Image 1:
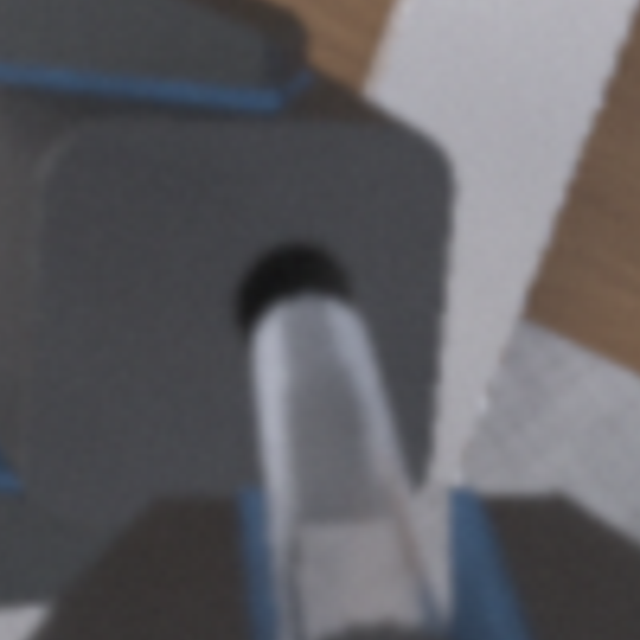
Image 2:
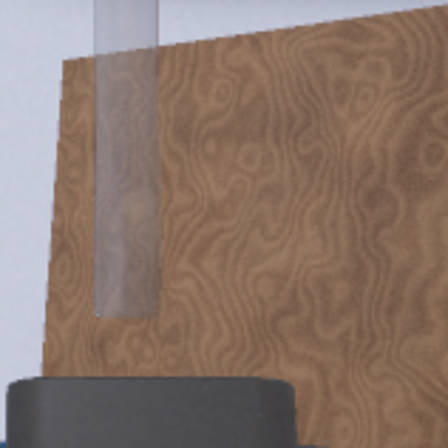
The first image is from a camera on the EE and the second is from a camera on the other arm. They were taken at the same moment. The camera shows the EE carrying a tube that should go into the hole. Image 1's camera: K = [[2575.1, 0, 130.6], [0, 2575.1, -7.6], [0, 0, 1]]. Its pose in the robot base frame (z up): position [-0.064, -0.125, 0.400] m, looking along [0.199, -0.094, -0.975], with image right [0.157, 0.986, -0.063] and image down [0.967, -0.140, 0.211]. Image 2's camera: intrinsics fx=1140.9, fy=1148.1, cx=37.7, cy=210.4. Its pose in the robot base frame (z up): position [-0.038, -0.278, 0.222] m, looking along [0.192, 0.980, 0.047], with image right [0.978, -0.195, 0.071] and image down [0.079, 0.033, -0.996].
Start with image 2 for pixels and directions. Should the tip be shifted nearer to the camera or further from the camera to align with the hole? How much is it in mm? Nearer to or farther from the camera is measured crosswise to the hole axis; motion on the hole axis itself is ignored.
further, 2.5 mm
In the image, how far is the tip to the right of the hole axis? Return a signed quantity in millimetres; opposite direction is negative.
0.4
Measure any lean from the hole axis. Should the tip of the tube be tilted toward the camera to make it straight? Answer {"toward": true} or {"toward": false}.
{"toward": true}
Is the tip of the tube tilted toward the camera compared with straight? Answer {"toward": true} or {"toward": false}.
{"toward": false}
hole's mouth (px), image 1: [296, 304]
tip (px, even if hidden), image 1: [311, 350]
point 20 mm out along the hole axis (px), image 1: [379, 380]
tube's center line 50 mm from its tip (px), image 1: [360, 604]
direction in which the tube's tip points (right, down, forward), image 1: [0.01, -0.15, 0.99]
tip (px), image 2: [127, 318]
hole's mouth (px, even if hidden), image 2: [126, 410]
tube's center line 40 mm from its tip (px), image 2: [126, 16]
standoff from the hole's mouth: 11.6 mm
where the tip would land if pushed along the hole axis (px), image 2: [129, 407]
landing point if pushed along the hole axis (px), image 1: [266, 307]
